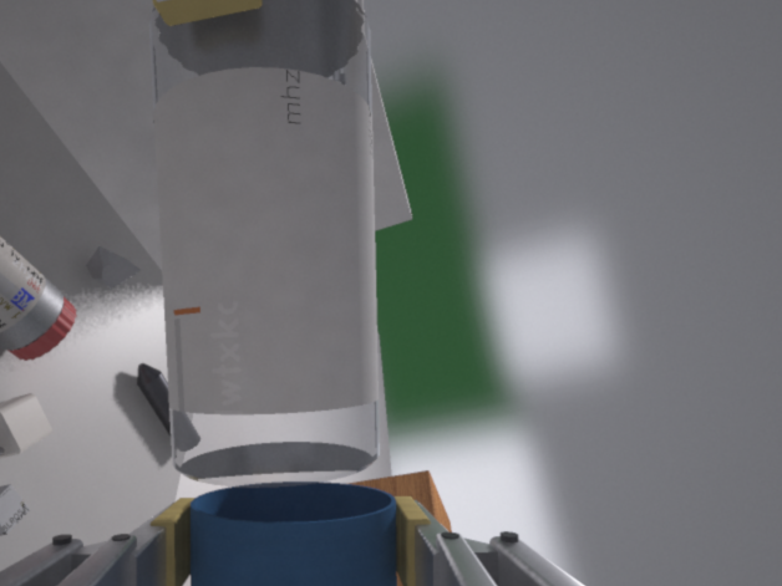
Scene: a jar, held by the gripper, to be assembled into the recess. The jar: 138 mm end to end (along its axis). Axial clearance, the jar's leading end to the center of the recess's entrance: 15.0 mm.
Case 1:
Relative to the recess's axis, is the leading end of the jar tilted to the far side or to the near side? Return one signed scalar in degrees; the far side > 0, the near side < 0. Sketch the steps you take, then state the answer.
If it were straight, the jar would be seen about 83° from end-on
It's seen about 77° from end-on
Its back end leans 83 - 77 = 6° to the near side, so its leading end points to the far side
Answer: 6
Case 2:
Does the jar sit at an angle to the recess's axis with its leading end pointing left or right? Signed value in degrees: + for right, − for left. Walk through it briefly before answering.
Leading end at [278, 460]
50 mm back along its center line: [271, 299]
If it were straight, that would be at [277, 301]
The difference has a component of 5.1 px left
At about 3.23 px/mm, that's 5.1 / 3.23 = 1.6 mm
Its back end leans asin(1.6 / 50) = 2° that way, so its leading end points right
Answer: 2
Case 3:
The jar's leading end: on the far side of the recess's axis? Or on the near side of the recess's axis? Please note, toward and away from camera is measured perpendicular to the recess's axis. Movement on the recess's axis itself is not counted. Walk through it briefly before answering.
Leading end at [278, 460], recess at [294, 498]
Gap along the axis ≈ 15.0 mm
Pushed straight in, it lands at [278, 508]
Its miss has a component of 10.2 px to the near side
Scale that way ≈ 0.64 px/mm
Offset = 10.2 / 0.64 = 15.9 mm
Answer: Near side
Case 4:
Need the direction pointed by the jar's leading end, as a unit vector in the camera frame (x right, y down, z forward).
[0.03, 1.00, 0.07]
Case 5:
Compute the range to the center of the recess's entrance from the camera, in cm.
17.5 cm
